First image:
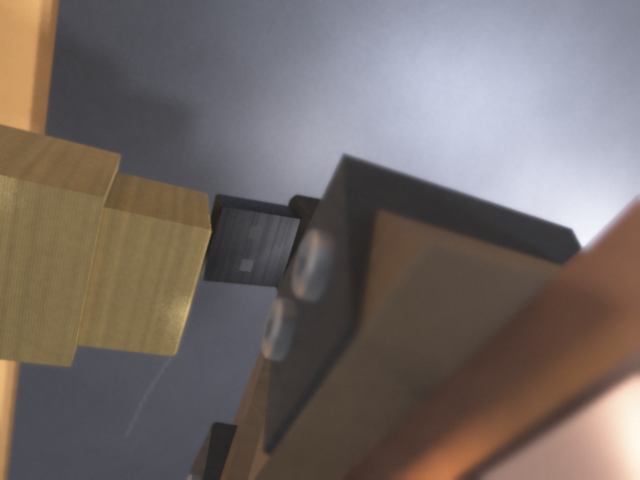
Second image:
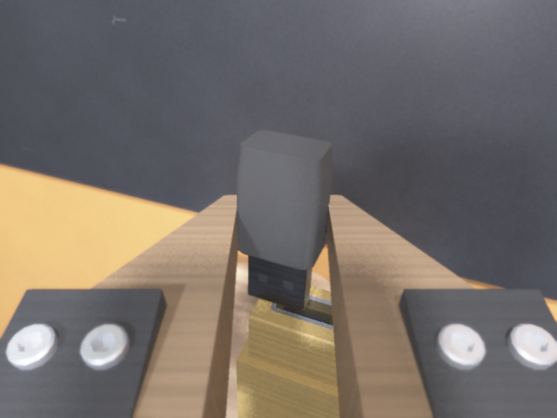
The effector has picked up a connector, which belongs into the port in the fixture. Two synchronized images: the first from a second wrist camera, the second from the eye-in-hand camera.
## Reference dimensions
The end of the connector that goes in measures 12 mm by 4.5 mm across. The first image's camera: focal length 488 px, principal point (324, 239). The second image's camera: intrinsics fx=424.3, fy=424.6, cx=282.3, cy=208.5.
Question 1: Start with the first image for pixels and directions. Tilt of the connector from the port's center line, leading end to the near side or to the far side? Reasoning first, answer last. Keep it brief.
Leading end at (209, 237)
10 mm back along its center line: (274, 245)
If it were straight, that would be at (275, 250)
The difference has a component of 1.4 px to the far side
At about 1.84 px/mm, that's 1.4 / 1.84 = 0.8 mm
Its rear end leans asin(0.8 / 10) = 5° that way, so its leading end points to the near side
=> near side
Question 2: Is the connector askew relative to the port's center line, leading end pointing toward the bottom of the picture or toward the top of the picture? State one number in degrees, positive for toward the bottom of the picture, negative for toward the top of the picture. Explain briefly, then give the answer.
Leading end at (209, 237)
10 mm back along its center line: (274, 245)
If it were straight, that would be at (275, 250)
The difference has a component of 5.2 px toward the top of the picture
At about 6.65 px/mm, that's 5.2 / 6.65 = 0.8 mm
Its rear end leans asin(0.8 / 10) = 5° that way, so its leading end points toward the bottom of the picture
=> 5
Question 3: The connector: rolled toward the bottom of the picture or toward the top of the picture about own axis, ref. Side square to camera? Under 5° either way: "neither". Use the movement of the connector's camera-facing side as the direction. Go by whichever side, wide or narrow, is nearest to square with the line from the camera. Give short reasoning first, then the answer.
Across its leading end, its midline runs from (200, 273) to (218, 198)
Square to the camera, that would run from (203, 279) to (214, 195)
So it's rolled about 24° toward the bottom of the picture
=> down
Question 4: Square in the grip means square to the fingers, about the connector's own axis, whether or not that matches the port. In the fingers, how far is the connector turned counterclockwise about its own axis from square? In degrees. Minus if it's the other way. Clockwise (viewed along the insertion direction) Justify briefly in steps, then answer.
Across its leading end, its midline runs from (200, 273) to (218, 198)
Square in the fingers, that would run from (199, 264) to (220, 207)
So it's rolled about 21° clockwise
=> -21
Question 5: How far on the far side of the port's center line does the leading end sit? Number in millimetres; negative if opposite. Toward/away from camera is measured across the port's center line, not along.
-3.0
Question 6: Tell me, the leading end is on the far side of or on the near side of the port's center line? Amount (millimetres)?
near side, 3.0 mm
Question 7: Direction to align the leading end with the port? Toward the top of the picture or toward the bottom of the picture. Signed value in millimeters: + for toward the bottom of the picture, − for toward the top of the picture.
5.5
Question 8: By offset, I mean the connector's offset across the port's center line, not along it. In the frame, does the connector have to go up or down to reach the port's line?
It has to go down in the frame.
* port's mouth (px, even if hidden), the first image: (192, 272)
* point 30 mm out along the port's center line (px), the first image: (371, 304)
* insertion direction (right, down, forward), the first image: [-0.91, -0.20, -0.36]
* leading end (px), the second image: (278, 296)
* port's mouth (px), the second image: (307, 308)
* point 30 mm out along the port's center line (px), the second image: (322, 183)
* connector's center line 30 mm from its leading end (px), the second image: (285, 161)
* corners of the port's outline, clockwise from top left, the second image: (283, 291), (340, 308), (334, 326), (274, 307)
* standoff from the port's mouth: 0.8 mm
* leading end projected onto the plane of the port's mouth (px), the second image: (278, 299)
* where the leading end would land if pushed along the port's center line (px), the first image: (203, 236)
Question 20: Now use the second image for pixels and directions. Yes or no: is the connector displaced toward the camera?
No
